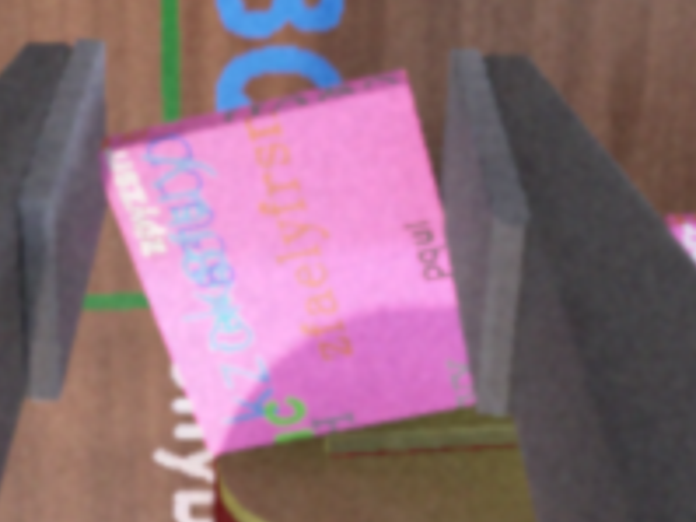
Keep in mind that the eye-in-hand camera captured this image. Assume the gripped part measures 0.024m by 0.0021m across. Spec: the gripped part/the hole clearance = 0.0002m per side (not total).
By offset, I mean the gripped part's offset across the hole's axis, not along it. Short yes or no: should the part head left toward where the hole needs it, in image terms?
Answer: No
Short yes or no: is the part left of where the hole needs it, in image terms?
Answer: Yes
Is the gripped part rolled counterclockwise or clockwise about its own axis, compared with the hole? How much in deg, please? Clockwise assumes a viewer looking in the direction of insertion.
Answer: clockwise, 3.6°
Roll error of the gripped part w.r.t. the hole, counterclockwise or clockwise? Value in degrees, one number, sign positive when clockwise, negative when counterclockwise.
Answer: +3.6
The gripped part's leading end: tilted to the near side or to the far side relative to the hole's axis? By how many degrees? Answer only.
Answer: far side, 12.9°
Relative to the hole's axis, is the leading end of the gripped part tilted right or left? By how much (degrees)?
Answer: right, 11.4°
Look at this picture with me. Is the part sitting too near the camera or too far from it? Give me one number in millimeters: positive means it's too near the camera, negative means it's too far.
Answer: +1.7 mm
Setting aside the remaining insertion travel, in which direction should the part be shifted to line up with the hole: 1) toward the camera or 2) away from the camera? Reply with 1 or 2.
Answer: 2
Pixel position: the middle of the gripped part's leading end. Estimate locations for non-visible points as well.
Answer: (349, 419)
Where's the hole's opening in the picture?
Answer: (472, 438)
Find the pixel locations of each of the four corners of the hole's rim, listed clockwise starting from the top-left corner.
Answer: (327, 437), (611, 421), (619, 439), (330, 455)
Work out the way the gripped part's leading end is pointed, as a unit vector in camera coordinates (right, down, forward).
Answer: [0.26, 0.86, 0.43]
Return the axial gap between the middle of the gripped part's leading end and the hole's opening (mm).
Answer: 2.8 mm
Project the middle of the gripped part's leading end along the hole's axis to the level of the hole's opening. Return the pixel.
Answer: (350, 448)
